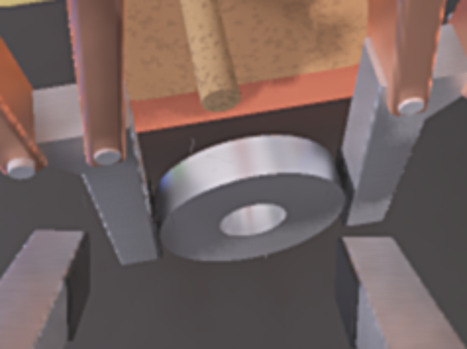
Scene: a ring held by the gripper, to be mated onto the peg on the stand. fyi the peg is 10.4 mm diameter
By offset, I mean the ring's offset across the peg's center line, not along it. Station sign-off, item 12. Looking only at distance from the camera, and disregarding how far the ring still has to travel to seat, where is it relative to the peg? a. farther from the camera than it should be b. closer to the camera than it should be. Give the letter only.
b
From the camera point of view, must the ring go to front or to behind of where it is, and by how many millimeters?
To behind, 5.8 mm
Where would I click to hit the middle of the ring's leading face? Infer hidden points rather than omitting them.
(244, 184)
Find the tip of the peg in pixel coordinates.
(221, 100)
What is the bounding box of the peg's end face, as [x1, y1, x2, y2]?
[201, 89, 240, 112]
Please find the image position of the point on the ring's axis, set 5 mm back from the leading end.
(248, 203)
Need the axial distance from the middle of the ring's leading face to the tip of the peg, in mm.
28.1
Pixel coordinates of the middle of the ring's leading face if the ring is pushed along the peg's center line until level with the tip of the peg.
(222, 87)
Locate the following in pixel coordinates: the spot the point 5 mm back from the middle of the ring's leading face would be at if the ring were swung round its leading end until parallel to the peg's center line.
(248, 203)
